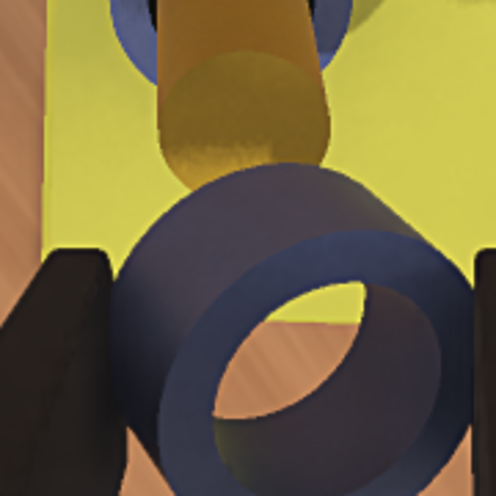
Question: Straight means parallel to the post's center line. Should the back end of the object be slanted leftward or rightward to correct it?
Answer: It should be slanted leftward.

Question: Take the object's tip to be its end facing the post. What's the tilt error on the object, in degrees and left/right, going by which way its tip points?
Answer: 20° left

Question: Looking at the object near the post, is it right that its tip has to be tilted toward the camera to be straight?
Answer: Yes

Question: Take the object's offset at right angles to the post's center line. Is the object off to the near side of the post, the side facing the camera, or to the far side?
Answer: far

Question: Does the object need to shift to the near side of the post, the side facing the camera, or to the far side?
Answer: near
